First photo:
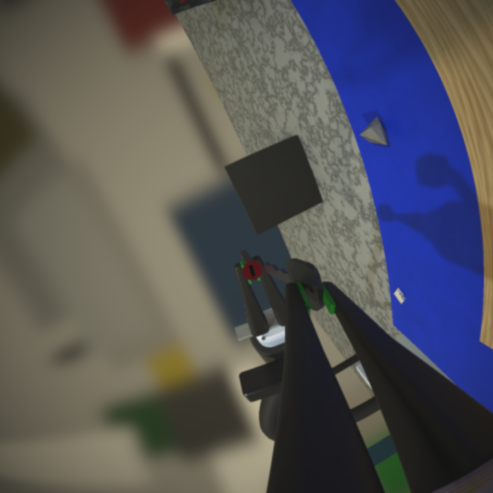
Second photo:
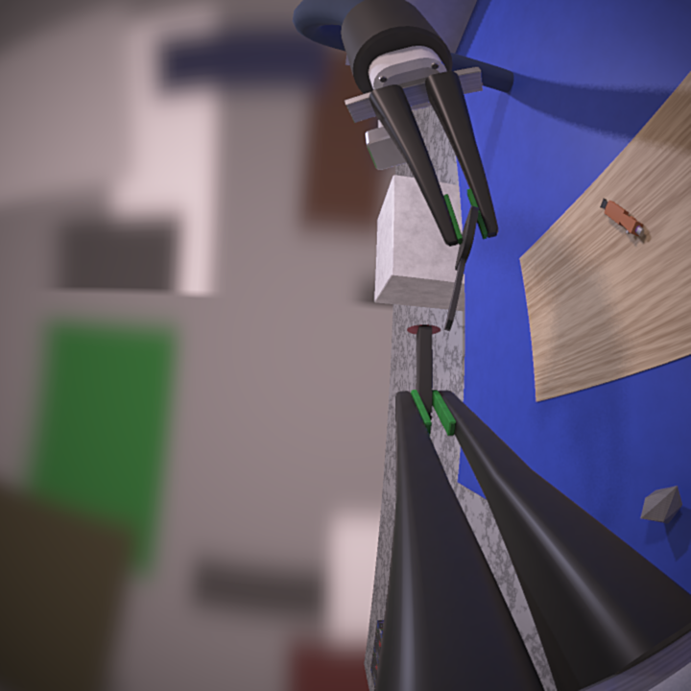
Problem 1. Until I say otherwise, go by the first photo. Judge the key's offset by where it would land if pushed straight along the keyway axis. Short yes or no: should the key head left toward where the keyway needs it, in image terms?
Yes

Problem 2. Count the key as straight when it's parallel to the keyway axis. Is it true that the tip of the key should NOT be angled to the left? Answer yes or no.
yes

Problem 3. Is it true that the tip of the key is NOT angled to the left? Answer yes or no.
no

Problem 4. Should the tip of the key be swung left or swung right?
It should be swung right.

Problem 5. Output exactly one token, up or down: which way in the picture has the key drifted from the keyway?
up

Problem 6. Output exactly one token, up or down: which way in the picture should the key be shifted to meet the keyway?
down

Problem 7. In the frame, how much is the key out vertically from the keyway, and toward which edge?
3 mm, toward the top edge

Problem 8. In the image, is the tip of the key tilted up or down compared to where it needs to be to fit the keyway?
down

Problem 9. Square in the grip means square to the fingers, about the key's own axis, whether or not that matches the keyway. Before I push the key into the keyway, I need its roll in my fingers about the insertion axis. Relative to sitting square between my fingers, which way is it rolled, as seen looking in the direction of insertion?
Counterclockwise
